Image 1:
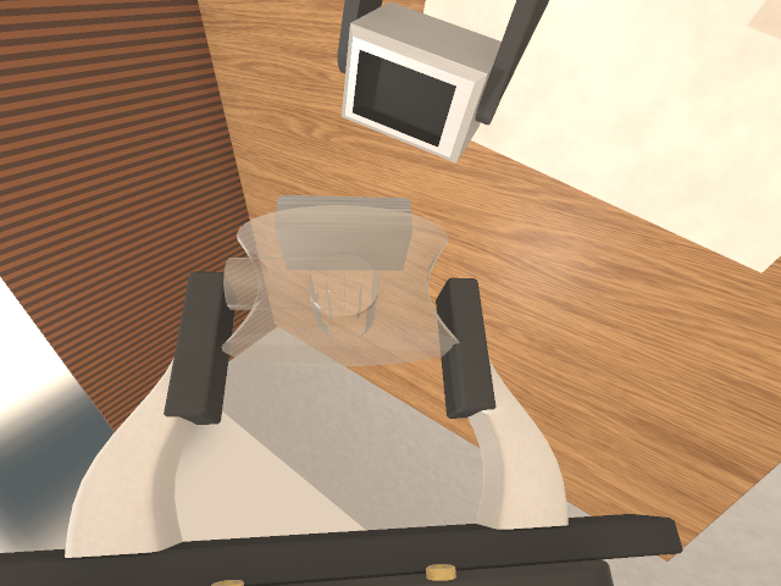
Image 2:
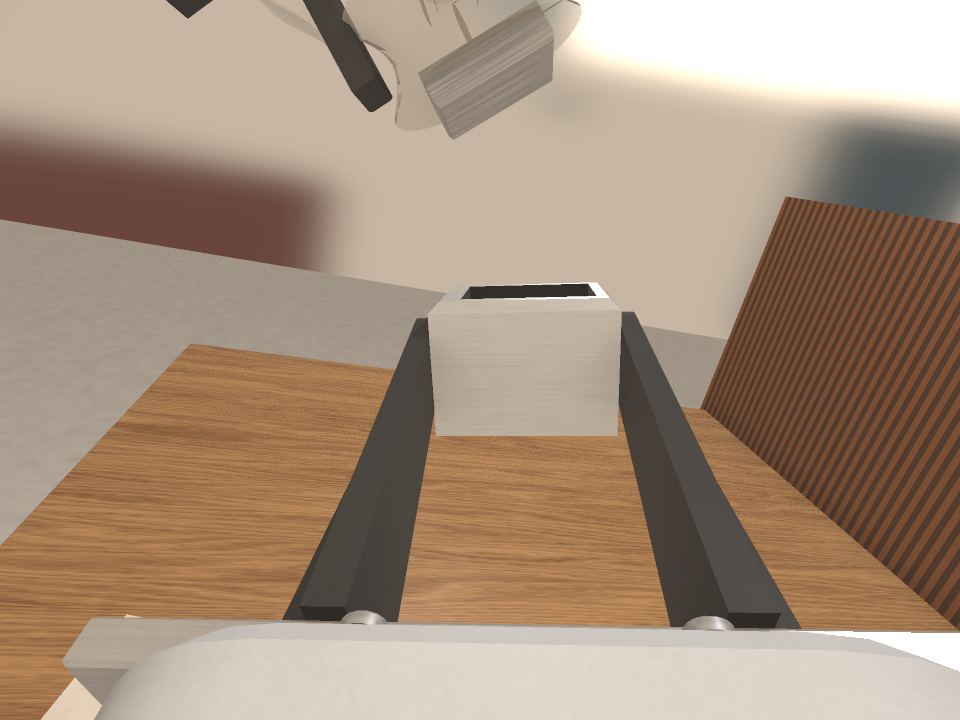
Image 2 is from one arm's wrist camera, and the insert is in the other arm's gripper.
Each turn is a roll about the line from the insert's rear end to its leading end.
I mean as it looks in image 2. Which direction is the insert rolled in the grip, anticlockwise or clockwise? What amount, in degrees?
3° clockwise
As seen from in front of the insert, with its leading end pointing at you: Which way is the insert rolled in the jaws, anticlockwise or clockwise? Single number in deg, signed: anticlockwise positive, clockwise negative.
-3
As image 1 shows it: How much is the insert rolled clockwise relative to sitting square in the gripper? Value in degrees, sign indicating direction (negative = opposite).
-3
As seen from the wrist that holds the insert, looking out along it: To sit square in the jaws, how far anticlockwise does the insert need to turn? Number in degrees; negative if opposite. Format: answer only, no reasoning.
-3
